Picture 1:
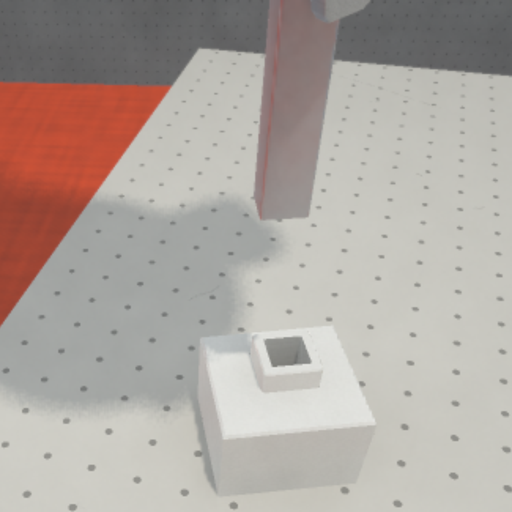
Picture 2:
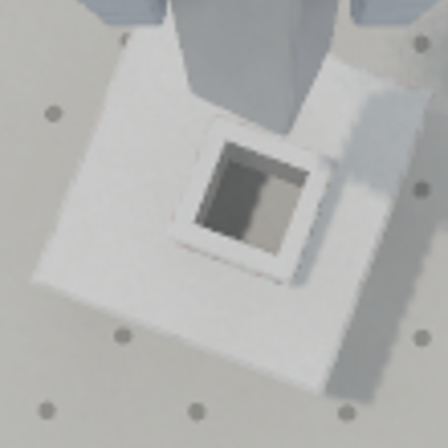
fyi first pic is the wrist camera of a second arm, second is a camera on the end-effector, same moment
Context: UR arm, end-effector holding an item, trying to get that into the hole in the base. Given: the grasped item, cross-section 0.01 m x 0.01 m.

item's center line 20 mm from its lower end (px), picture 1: (291, 111)
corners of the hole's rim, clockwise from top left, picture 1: (263, 339), (301, 335), (312, 363), (272, 367)
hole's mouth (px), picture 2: (251, 197)

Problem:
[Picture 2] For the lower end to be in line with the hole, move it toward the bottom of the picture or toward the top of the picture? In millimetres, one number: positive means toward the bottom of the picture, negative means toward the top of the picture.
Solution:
+8

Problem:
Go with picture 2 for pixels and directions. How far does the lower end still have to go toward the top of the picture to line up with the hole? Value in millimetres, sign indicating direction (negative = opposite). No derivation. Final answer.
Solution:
-8
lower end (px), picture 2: (260, 65)
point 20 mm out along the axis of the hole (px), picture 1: (297, 290)
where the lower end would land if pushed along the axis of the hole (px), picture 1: (259, 358)
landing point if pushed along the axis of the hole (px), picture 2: (260, 130)
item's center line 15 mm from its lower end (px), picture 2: (260, 32)

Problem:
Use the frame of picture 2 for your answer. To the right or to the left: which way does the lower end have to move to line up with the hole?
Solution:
left

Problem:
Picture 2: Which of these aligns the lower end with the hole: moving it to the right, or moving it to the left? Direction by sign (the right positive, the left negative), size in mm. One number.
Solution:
-1
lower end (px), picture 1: (280, 205)

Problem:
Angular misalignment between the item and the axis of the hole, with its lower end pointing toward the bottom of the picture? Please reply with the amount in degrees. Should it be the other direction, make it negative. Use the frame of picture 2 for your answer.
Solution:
+1
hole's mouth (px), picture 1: (287, 351)
